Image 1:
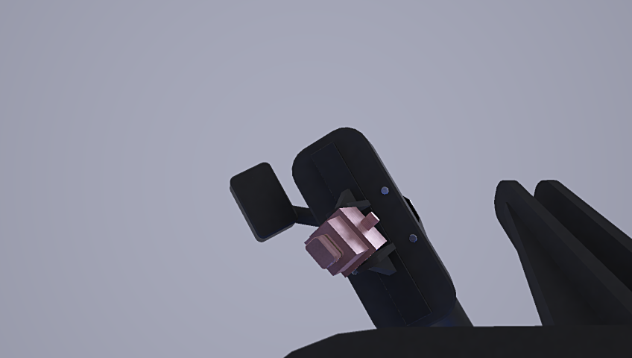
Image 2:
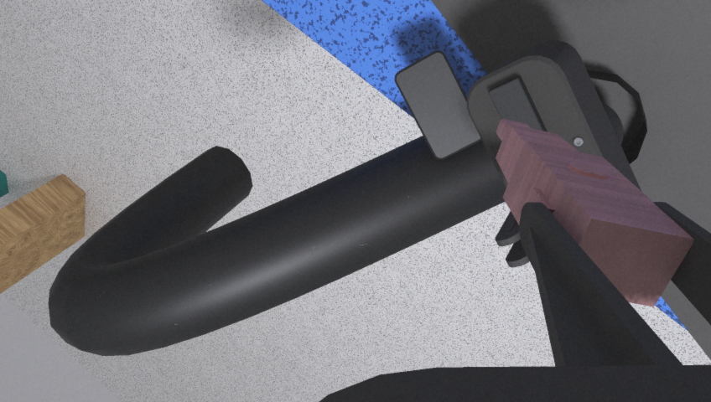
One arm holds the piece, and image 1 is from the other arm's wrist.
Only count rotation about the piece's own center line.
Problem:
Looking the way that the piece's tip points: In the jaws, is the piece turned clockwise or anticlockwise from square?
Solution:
clockwise
